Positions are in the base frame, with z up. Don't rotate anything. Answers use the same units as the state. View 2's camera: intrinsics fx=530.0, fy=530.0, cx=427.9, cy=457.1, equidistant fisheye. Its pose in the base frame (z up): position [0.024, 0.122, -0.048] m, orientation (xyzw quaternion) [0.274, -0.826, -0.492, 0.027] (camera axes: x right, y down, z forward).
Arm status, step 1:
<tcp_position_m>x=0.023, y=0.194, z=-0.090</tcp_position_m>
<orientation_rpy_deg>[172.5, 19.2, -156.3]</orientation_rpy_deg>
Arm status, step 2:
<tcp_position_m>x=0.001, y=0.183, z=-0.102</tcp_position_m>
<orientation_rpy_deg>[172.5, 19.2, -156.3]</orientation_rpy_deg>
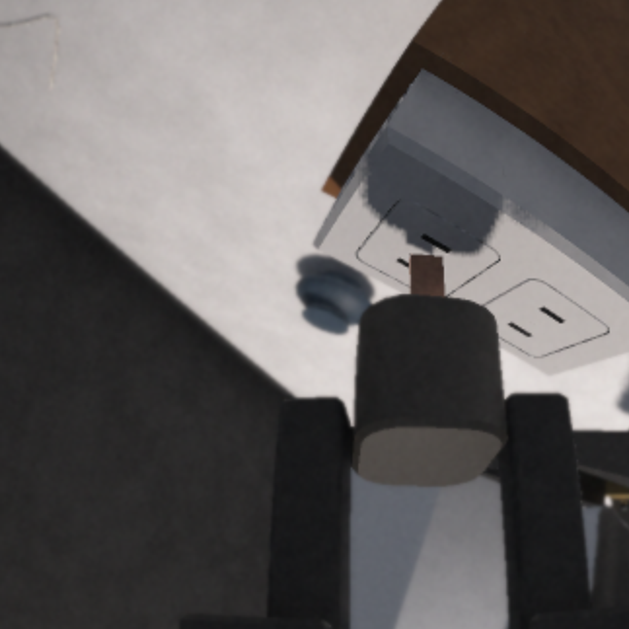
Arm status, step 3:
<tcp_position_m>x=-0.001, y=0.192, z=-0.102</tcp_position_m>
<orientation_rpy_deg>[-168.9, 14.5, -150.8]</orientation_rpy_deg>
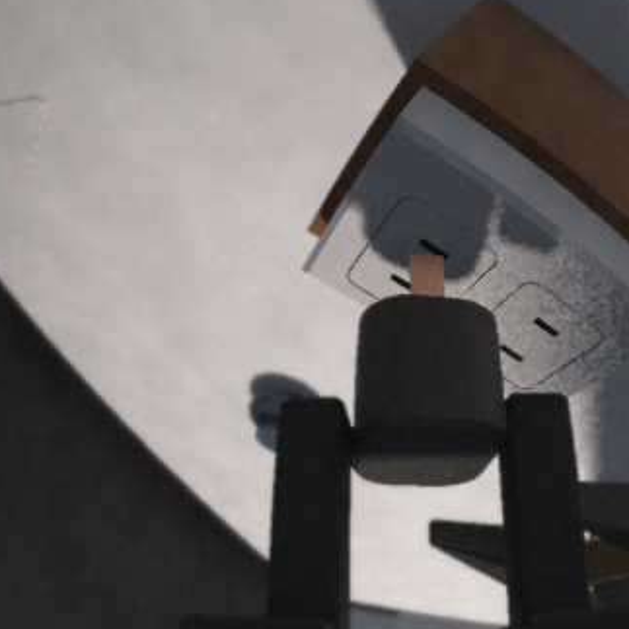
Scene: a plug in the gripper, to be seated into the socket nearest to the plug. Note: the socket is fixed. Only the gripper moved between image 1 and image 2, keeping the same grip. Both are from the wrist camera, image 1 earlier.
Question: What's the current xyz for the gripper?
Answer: x=-0.001, y=0.192, z=-0.102
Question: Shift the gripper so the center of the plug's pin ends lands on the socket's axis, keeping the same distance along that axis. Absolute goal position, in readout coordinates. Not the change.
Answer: x=-0.001, y=0.197, z=-0.102
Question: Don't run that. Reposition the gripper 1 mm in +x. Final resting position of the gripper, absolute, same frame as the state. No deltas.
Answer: x=0.000, y=0.192, z=-0.102
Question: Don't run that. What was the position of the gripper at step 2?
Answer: x=0.001, y=0.183, z=-0.102
